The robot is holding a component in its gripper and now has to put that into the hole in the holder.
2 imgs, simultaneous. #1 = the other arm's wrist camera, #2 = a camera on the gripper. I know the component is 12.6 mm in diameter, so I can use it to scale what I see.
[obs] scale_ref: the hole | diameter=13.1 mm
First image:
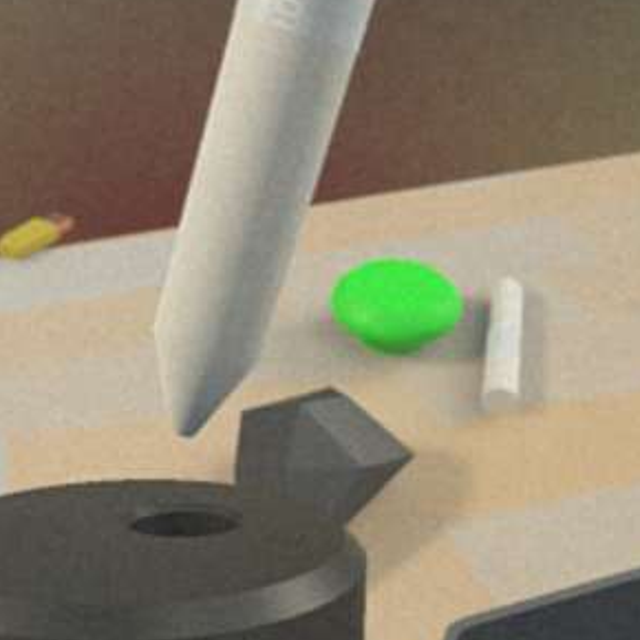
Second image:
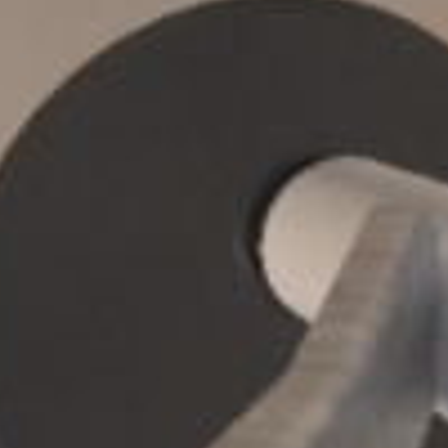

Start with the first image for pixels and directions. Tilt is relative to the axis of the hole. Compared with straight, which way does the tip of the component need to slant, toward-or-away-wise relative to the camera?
Toward the camera
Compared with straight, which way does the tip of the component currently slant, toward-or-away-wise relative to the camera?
Away from the camera
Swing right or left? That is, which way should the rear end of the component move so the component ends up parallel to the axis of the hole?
Left
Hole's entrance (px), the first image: (183, 518)
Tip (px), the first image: (182, 431)
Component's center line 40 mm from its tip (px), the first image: (282, 81)
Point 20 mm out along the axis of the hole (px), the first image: (182, 350)
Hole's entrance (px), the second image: (318, 229)
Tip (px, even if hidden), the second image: (310, 223)
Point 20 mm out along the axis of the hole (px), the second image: (302, 218)
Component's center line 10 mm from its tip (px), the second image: (339, 237)
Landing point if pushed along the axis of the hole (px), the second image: (318, 228)
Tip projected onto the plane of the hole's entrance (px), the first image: (183, 518)
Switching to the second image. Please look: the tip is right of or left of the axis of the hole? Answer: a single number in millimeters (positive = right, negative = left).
0.0
